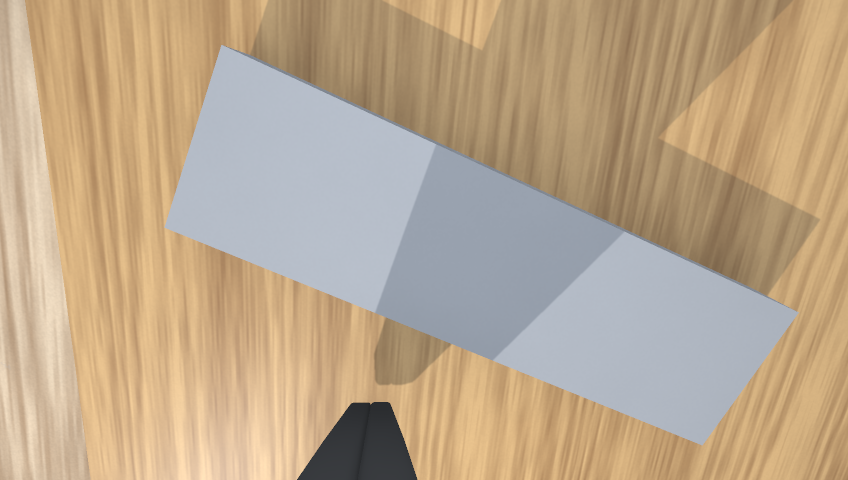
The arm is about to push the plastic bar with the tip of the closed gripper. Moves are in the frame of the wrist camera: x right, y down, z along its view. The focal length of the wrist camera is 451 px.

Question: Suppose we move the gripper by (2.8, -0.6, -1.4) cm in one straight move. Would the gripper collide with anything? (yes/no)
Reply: no
